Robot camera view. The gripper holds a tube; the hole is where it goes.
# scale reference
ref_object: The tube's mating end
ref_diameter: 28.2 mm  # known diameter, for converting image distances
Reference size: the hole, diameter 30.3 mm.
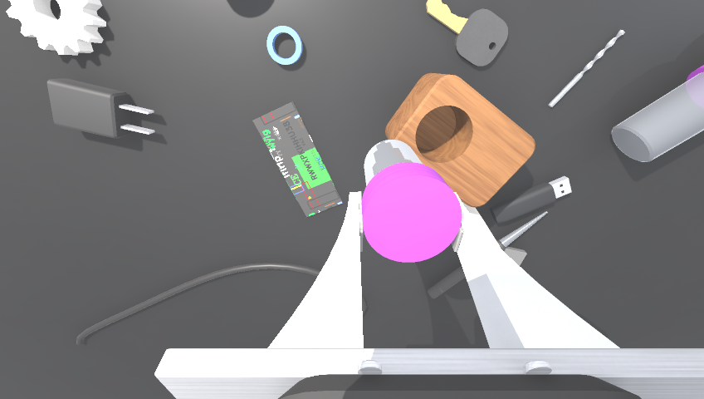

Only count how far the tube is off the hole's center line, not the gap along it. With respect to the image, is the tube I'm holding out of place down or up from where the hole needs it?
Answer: down

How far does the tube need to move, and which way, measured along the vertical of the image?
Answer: 15.2 mm toward the top

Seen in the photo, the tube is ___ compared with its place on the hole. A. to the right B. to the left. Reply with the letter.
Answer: B

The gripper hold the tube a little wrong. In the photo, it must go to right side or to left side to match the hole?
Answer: Right side

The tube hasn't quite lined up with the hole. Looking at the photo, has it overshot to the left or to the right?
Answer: It has overshot to the left.
